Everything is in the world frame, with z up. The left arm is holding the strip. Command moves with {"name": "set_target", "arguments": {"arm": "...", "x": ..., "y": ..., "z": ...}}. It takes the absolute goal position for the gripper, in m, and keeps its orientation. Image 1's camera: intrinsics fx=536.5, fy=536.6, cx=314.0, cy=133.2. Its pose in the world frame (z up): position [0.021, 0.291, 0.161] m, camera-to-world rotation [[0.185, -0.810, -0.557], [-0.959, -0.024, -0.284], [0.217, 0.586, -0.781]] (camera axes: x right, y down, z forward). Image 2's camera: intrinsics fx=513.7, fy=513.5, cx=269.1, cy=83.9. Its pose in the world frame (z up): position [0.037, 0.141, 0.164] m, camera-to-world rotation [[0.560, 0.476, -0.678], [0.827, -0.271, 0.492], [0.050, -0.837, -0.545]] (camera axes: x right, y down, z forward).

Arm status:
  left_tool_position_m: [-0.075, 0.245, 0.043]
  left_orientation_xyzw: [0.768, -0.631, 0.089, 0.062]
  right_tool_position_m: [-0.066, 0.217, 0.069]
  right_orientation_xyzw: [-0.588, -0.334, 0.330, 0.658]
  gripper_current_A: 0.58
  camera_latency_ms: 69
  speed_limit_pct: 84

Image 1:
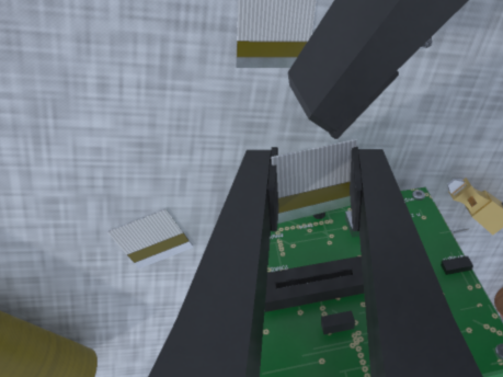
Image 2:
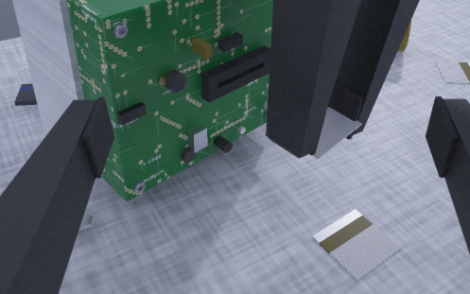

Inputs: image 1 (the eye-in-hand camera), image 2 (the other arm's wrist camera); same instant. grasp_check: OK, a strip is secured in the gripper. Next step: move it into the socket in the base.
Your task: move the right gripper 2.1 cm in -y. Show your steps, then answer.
Now at [-0.066, 0.217, 0.069]
Move by [0.000, -0.021, 0.000]
x: -0.066 + 0.000 = -0.066
y: 0.217 - 0.021 = 0.196
z: 0.069 + 0.000 = 0.069
So: {"name": "set_target", "arguments": {"arm": "right", "x": -0.066, "y": 0.196, "z": 0.069}}
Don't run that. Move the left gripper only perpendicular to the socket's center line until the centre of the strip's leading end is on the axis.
{"name": "set_target", "arguments": {"arm": "left", "x": -0.075, "y": 0.246, "z": 0.045}}
